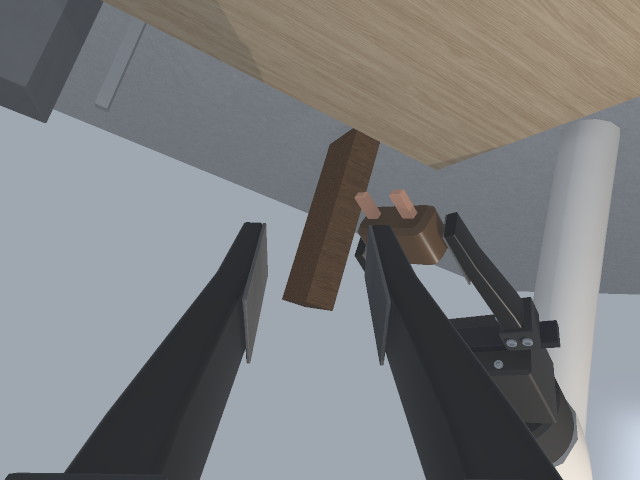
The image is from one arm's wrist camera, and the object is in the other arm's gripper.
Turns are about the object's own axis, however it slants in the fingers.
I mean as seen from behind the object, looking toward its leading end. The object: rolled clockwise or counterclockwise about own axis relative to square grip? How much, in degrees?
19° counterclockwise

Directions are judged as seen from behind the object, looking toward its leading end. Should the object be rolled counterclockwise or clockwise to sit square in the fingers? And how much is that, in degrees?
19° clockwise
